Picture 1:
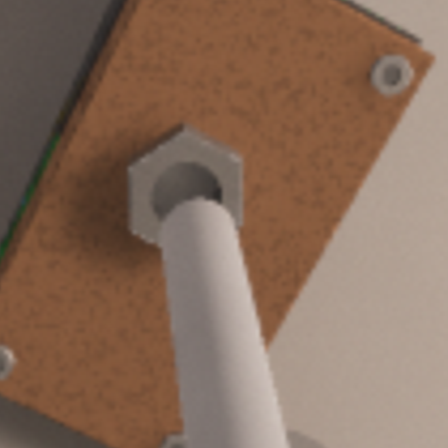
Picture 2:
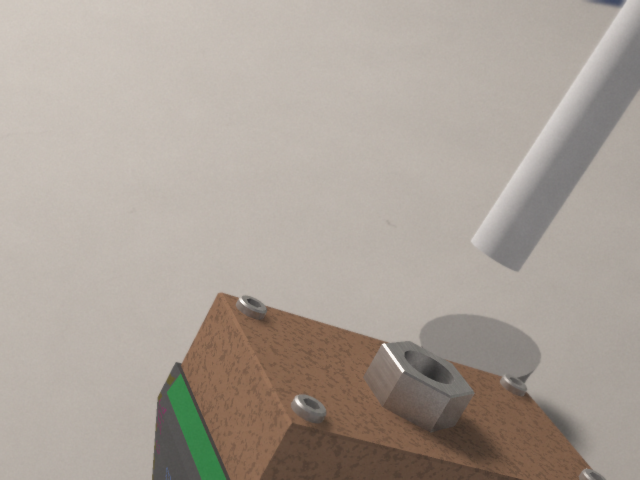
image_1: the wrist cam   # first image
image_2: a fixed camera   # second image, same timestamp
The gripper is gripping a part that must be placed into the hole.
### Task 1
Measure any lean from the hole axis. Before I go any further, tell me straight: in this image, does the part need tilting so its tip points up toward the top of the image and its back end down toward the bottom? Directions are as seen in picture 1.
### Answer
No
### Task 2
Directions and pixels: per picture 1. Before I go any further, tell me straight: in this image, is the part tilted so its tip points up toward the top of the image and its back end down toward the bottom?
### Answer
Yes
